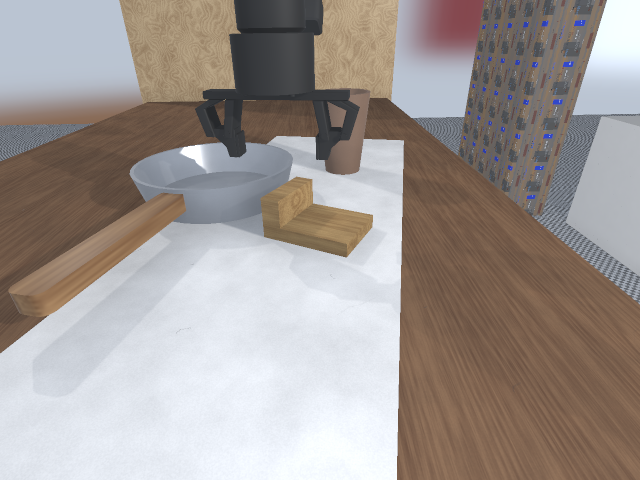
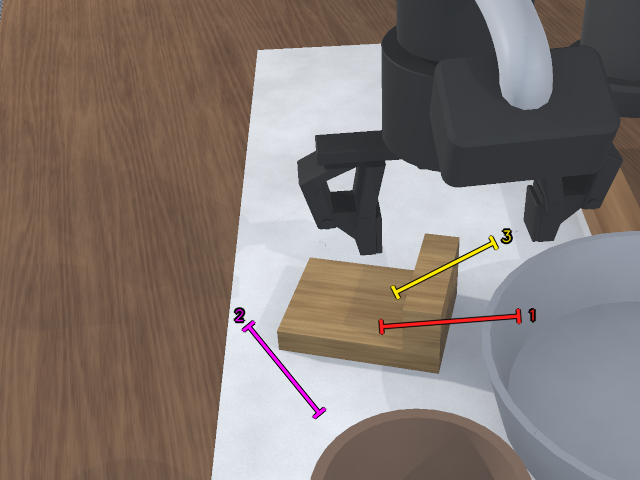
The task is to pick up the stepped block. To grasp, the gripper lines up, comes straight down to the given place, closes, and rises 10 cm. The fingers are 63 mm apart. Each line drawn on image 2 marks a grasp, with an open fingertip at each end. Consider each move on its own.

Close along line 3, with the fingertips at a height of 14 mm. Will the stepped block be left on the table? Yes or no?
Yes

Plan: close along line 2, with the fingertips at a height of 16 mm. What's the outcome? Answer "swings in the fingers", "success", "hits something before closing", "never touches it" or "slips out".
never touches it
